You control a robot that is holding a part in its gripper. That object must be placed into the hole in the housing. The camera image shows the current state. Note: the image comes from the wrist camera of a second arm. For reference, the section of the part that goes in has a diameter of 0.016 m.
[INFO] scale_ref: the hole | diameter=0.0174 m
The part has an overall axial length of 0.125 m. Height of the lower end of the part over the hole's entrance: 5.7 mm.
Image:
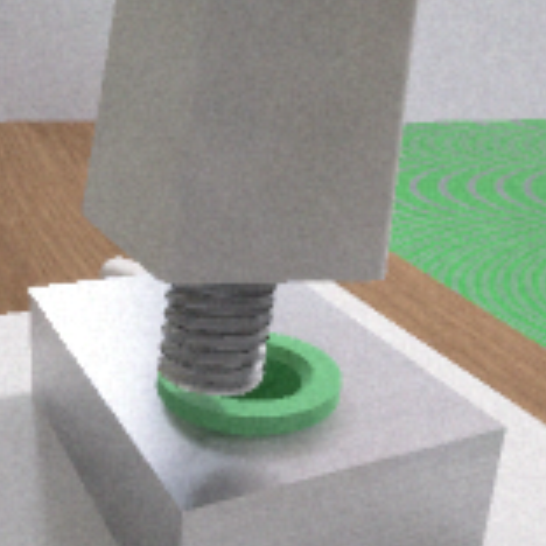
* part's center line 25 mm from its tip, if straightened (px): (217,211)
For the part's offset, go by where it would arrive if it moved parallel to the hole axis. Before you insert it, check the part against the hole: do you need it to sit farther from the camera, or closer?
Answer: Farther
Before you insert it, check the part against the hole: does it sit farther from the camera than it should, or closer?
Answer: Closer
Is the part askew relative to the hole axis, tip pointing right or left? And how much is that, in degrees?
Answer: 5° left
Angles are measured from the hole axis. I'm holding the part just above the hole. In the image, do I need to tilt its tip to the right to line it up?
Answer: Yes
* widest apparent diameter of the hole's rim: 106 px
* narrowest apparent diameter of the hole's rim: 49 px
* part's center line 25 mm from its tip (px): (232,209)
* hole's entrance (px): (249,368)
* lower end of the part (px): (209,374)
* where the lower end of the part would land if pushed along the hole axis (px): (207,407)
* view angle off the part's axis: 67°
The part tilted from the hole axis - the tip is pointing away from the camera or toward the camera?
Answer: toward
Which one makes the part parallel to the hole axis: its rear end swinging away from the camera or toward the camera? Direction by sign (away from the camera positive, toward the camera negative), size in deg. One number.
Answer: -5
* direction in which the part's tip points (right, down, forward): [-0.15, 0.95, 0.28]
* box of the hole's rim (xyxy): [196, 345, 302, 395]
